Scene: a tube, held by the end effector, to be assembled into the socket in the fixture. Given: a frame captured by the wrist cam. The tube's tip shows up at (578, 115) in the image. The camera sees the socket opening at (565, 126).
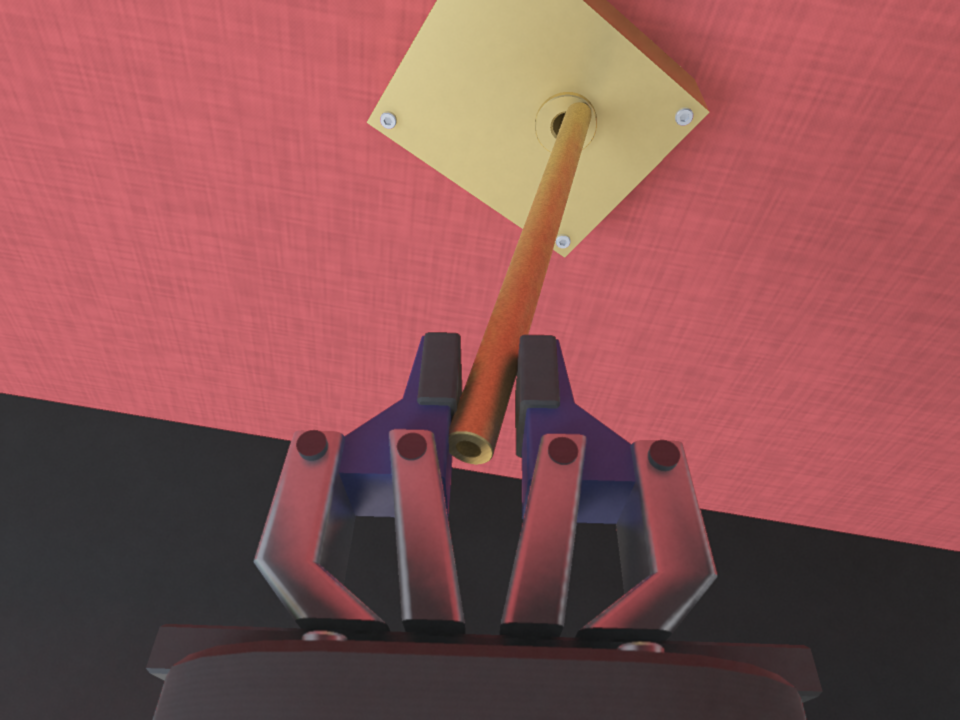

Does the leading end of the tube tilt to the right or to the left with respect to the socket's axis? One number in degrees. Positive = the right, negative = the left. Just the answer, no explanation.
9

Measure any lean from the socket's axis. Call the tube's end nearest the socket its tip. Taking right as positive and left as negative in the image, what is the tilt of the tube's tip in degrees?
9°

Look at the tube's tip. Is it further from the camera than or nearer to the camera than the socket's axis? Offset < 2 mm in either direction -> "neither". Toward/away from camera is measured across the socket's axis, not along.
nearer

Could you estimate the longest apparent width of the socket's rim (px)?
27

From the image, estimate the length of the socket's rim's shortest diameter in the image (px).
25

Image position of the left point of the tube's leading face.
(565, 115)

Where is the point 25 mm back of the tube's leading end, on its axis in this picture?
(567, 149)

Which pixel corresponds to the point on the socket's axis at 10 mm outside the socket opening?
(566, 140)

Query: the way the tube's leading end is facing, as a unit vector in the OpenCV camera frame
[0.24, -0.68, 0.70]

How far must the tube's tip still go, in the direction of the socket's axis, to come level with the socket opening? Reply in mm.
0.8 mm

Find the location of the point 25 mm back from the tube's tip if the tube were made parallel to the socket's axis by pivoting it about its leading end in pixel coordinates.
(580, 150)

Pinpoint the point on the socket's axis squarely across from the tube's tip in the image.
(565, 127)

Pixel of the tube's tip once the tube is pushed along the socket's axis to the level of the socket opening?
(578, 114)
